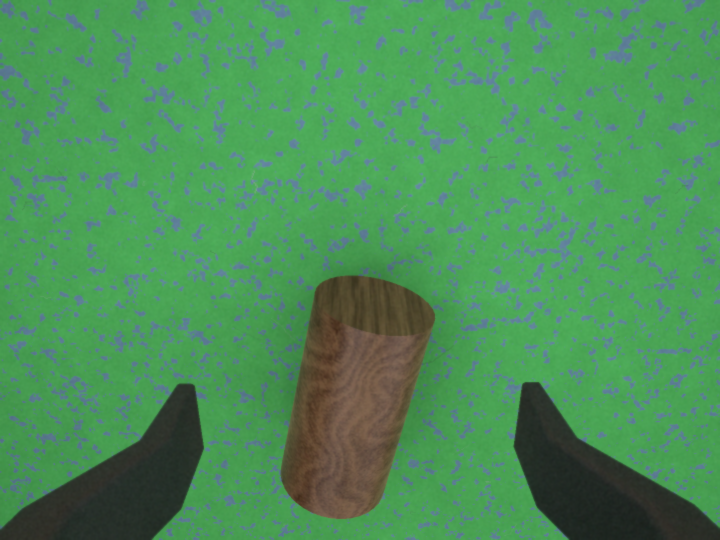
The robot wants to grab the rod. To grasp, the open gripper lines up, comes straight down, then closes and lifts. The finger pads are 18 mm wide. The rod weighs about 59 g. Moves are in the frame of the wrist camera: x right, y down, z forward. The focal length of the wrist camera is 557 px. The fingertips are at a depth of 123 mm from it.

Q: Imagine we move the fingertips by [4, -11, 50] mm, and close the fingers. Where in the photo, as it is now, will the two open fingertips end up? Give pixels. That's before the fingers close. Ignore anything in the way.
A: [260, 339] and [486, 338]

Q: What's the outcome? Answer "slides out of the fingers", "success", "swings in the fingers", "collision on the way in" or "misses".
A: slides out of the fingers
